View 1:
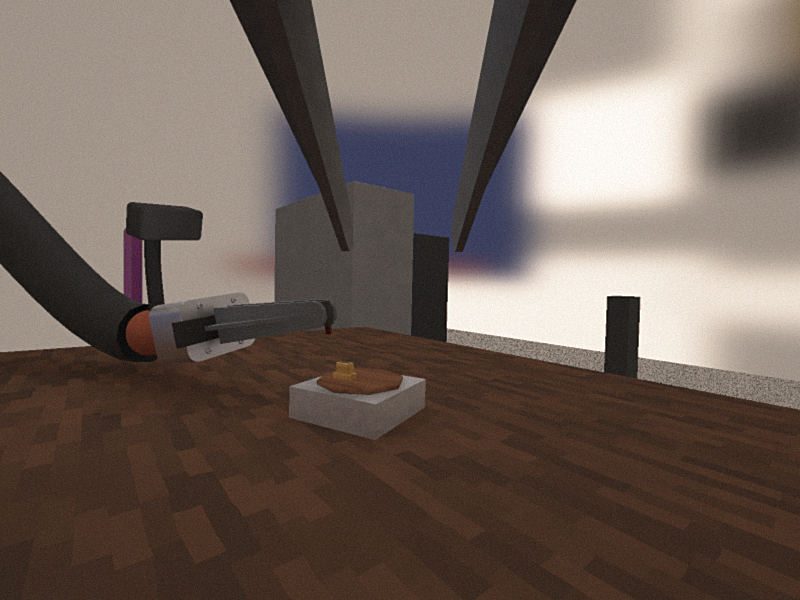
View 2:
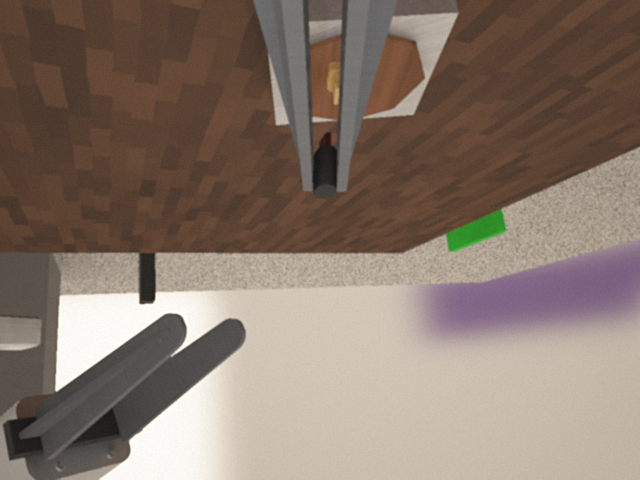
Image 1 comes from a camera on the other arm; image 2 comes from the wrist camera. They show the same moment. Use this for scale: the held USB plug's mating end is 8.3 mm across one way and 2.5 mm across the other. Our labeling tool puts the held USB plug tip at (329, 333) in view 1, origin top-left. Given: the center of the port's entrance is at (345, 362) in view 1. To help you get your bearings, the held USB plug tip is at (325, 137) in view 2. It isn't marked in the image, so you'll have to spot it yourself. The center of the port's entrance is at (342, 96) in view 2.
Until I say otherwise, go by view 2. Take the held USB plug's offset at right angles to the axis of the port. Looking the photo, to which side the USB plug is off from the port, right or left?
Left

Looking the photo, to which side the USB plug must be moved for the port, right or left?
Right

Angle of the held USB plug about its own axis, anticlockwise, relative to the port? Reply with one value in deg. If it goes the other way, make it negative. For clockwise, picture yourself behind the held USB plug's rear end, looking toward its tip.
-23

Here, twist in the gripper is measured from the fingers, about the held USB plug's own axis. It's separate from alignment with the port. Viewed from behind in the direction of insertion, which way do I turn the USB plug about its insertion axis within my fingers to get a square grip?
Anticlockwise

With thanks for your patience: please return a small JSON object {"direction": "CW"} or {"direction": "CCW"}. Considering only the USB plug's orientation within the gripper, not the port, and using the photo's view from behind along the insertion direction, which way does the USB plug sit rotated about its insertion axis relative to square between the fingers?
{"direction": "CW"}
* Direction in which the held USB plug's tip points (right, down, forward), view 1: [0.16, 0.99, 0.06]
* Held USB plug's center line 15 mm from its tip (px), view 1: (325, 314)
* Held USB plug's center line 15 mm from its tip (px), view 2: (325, 169)
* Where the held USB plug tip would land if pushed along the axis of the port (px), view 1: (328, 363)

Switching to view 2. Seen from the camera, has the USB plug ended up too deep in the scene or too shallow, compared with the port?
Too shallow

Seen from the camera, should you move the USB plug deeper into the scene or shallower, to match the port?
Deeper

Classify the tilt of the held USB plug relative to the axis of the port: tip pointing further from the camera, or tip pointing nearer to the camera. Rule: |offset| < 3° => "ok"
Further

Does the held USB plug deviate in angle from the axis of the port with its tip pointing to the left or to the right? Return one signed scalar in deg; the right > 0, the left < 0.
5

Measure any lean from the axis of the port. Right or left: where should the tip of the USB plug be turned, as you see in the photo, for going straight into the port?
left
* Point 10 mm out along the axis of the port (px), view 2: (344, 117)
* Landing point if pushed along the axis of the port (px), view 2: (319, 88)
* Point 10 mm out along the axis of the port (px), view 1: (345, 349)

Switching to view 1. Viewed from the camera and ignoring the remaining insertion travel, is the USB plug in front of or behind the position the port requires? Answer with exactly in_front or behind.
in_front

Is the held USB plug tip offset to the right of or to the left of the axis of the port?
Left
